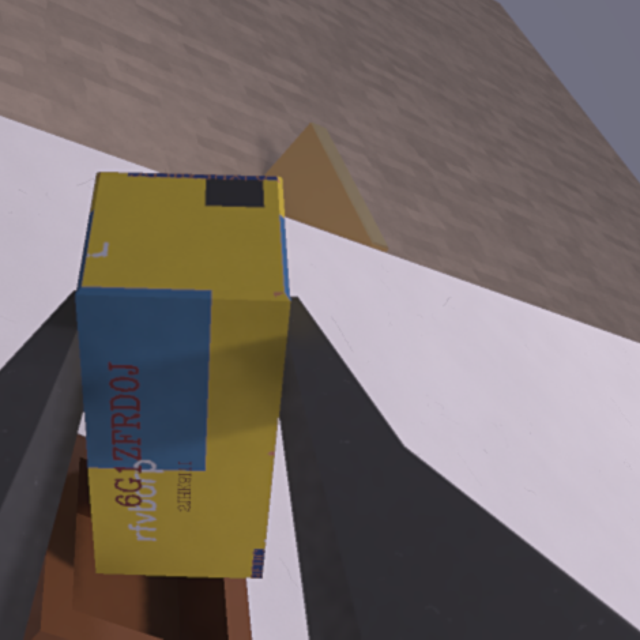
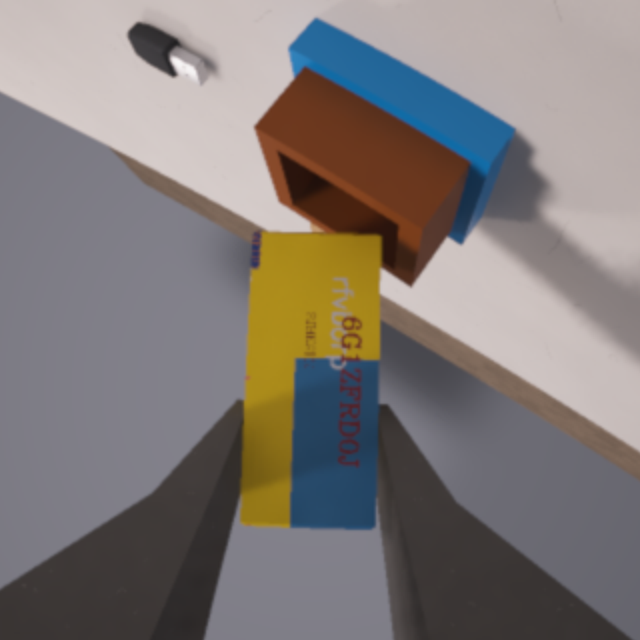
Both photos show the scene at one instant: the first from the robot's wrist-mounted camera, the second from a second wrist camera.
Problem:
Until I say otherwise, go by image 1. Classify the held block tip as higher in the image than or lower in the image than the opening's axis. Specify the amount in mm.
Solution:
2.5 mm higher
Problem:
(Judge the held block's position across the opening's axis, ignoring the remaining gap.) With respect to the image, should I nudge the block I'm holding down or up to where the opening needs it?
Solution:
down
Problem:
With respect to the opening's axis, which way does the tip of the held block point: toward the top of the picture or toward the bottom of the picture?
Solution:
Down
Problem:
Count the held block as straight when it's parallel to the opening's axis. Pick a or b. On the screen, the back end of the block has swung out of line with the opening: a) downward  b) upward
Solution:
b
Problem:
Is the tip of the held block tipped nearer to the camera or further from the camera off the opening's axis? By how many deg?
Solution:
22° further
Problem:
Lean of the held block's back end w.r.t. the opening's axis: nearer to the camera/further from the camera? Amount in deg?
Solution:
22° nearer
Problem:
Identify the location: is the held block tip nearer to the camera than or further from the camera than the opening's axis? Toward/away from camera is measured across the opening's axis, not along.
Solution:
Further
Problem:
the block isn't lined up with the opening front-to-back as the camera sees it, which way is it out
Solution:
back, away from the camera
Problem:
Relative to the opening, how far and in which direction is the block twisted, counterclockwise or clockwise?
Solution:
It's twisted 4° clockwise.
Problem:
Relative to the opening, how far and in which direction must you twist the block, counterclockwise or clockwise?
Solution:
Twist it 4° counterclockwise.
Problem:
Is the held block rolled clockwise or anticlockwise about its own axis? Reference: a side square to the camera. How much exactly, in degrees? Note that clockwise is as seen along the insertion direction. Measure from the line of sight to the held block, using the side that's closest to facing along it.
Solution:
1° clockwise
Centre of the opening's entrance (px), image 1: [152, 555]
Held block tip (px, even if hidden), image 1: [182, 511]
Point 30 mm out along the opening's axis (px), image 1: [244, 472]
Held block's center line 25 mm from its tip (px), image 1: [183, 423]
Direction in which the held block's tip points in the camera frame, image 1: [-0.01, 0.77, 0.64]
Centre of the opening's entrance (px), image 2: [339, 213]
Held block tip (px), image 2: [317, 251]
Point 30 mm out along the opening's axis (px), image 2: [270, 307]
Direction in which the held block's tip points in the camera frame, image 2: [0.03, -0.99, 0.13]
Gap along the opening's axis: 10.7 mm
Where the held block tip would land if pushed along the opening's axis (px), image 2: [341, 219]
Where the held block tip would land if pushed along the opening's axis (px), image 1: [151, 539]
